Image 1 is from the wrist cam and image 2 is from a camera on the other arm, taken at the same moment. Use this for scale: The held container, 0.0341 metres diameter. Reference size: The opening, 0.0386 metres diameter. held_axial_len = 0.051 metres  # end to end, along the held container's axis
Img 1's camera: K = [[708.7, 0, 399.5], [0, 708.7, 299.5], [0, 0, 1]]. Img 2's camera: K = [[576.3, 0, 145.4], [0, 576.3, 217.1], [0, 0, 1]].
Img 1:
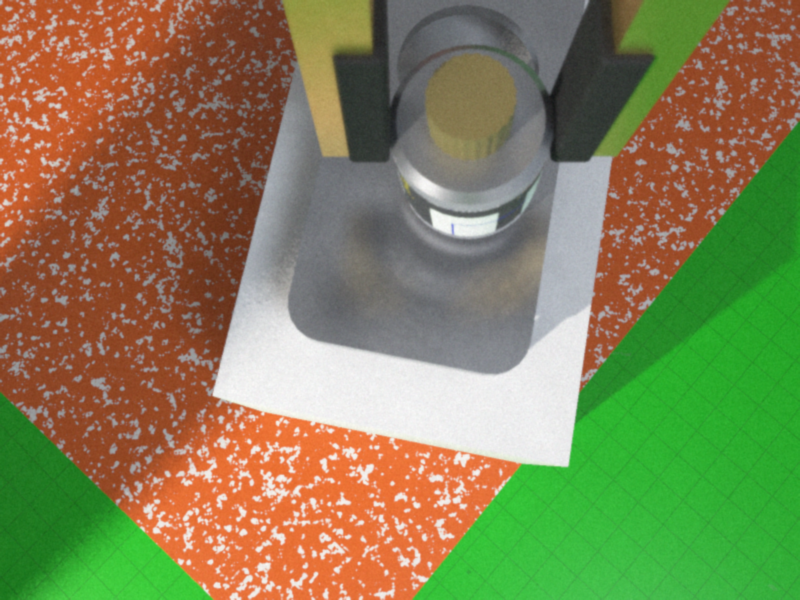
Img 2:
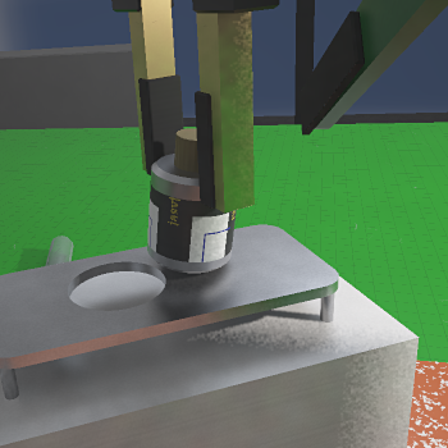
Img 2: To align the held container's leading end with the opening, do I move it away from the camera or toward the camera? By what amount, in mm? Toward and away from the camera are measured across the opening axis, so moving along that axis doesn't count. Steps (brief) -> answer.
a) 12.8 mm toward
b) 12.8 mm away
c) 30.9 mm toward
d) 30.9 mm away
Img 2: bottom at (188, 254), opening at (116, 284)
Img 1: bottom at (468, 175), opening at (467, 68)
Let g be the gap along the axis, d the offset away from img 2's camera, and s the offset to the right in img 2
s ≈ 29.7 mm
In img 2 it looks 8.3 mm out along the axis: 0.88 g + 0.48 d - 0.04 s = 8.3
In img 1 it looks 5.0 mm across the axis (right is positive): 0.97 d - 0.25 s = 5.0
Solving: g = 3.8 mm, d = 12.8 mm
Final answer: a
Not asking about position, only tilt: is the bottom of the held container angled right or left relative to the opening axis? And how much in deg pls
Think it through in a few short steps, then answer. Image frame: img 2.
Bottom at (188, 254)
30 mm back along its center line: (194, 186)
If it were straight, that would be at (184, 185)
The difference has a component of 10.0 px right
At about 2.57 px/mm, that's 10.0 / 2.57 = 3.9 mm
Its upper end leans asin(3.9 / 30) = 7° that way, so its bottom points left
Final answer: left, 7 degrees
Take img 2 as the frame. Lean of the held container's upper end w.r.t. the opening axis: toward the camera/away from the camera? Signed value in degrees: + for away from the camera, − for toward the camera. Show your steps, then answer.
If it were straight, the held container would be seen about 64° from end-on
It's seen about 62° from end-on
Its upper end leans 64 - 62 = 2° toward the camera, so its bottom points away from the camera
Final answer: -2
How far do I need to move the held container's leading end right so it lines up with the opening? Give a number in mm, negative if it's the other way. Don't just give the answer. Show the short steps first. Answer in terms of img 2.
Bottom at (188, 254), opening at (116, 284)
Gap along the axis ≈ 3.6 mm
Pushed straight in, it lands at (189, 262)
Its miss has a component of 74.0 px right
Scale that way ≈ 2.49 px/mm
Offset = 74.0 / 2.49 = 29.7 mm
Final answer: -29.7
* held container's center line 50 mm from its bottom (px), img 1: (470, 98)
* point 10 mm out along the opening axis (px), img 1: (471, 47)
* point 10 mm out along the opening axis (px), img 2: (113, 261)
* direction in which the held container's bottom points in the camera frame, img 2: [-0.05, 0.91, 0.41]
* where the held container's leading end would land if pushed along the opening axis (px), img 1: (467, 180)
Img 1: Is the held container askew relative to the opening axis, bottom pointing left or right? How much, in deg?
right, 4 degrees
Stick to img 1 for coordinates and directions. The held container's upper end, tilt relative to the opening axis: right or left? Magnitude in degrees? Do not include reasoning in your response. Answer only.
left, 4 degrees
